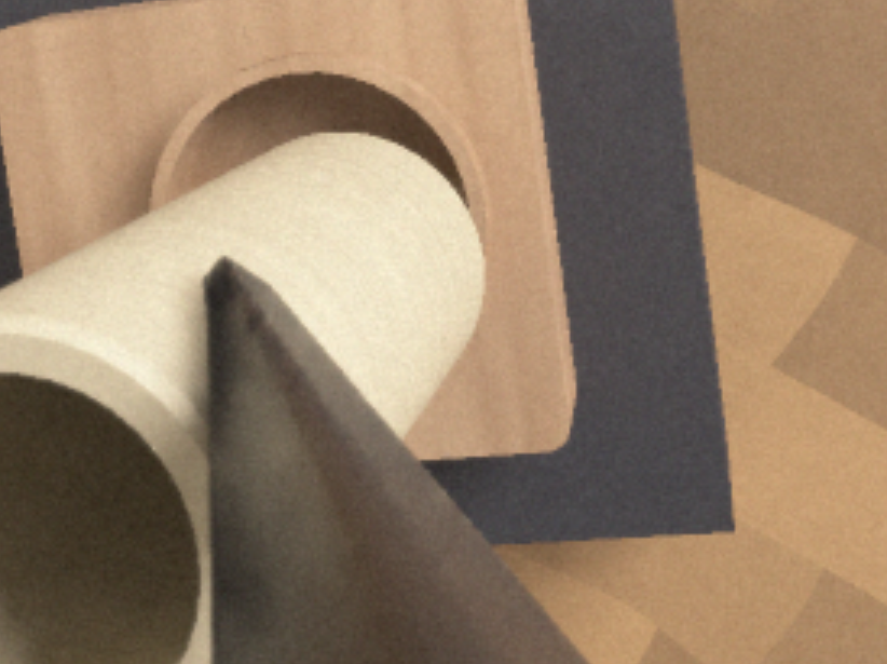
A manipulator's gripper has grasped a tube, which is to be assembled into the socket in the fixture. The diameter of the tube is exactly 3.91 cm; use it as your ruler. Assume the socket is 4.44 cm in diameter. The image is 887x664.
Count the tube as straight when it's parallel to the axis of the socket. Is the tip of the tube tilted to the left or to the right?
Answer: The tip is tilted to the right.
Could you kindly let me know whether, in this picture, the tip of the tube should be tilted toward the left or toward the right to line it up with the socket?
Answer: The tip should be tilted toward the left.
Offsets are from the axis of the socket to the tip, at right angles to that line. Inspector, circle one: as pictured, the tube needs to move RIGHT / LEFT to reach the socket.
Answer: Left
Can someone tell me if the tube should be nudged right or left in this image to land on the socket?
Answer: It should be nudged left.
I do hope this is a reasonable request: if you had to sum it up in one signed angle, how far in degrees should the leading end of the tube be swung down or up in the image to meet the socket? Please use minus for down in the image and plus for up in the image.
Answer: +2°
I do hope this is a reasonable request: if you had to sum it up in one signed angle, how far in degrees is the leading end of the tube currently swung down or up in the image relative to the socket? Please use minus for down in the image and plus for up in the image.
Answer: -2°
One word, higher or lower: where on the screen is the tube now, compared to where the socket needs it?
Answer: lower
